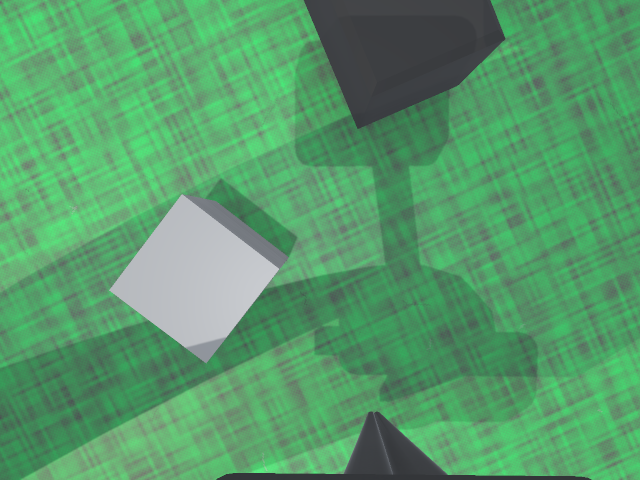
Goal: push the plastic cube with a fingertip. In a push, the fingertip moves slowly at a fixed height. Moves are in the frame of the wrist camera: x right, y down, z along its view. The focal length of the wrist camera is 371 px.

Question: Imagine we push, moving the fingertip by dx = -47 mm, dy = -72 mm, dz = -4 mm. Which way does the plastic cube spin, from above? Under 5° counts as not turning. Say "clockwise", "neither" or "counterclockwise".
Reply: counterclockwise
